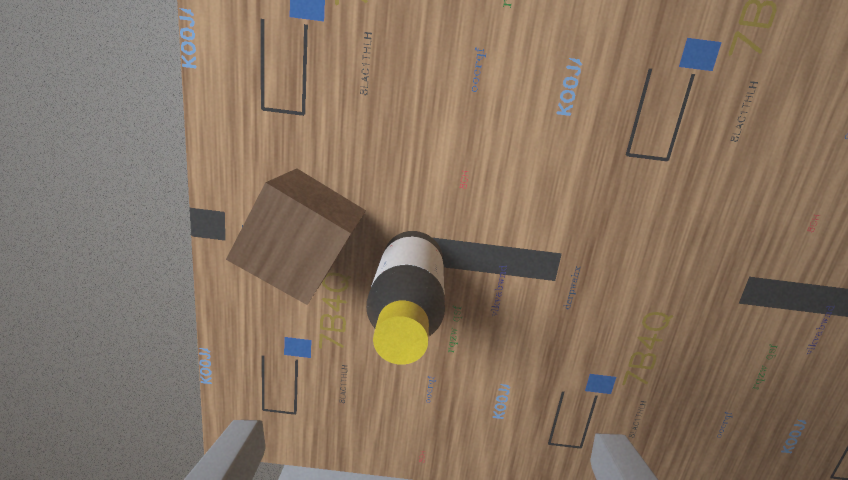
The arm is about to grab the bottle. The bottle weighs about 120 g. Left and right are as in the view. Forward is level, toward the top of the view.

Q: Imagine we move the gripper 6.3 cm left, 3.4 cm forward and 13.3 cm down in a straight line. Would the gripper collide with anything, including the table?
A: No
